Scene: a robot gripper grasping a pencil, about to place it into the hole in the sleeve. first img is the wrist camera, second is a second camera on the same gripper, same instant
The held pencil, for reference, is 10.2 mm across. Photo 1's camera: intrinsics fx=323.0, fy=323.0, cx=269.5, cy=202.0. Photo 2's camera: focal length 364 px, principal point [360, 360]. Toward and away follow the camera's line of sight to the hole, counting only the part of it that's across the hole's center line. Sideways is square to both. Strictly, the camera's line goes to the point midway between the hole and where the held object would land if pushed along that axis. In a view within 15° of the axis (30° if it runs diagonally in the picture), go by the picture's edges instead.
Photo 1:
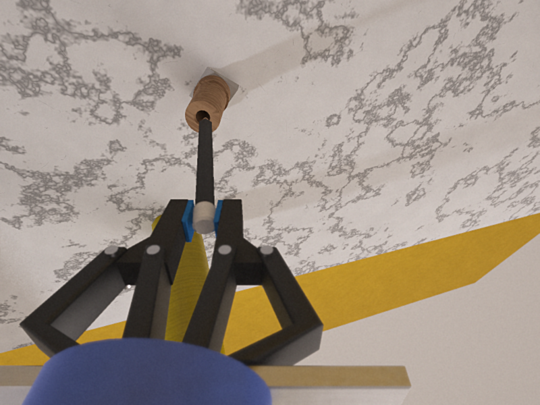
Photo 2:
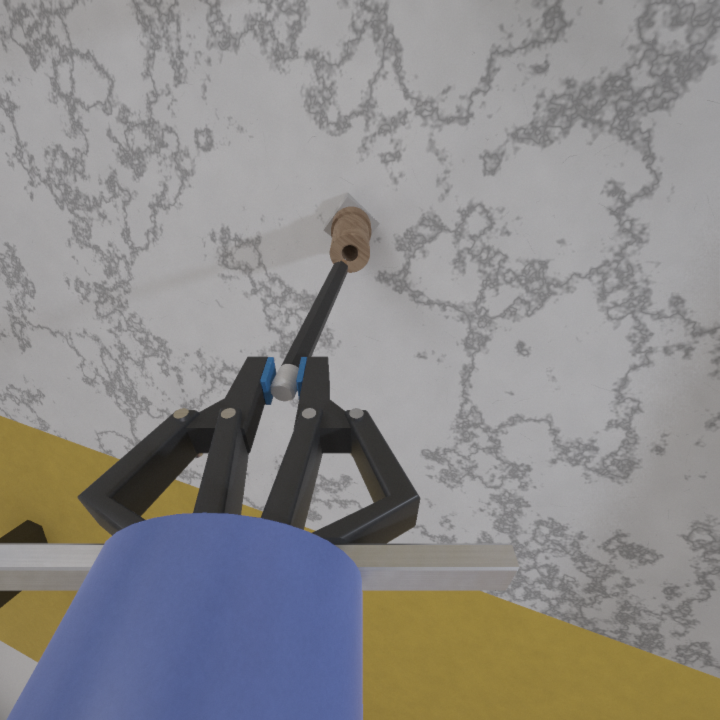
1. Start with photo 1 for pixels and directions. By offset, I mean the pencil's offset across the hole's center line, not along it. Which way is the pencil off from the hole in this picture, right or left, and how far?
Right, 2 mm

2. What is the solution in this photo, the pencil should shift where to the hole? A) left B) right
A

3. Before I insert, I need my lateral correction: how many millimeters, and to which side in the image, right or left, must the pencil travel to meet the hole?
2 mm, left

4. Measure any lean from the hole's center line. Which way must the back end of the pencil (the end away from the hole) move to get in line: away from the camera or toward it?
Away from the camera

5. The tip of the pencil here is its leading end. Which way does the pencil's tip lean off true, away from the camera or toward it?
Away

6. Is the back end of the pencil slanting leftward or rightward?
It slants rightward.

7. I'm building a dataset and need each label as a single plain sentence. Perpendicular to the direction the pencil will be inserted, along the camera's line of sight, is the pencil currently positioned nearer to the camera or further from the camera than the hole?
It is positioned nearer to the camera.

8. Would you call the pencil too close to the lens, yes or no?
Yes

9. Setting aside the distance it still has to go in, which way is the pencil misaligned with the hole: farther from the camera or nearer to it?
Nearer
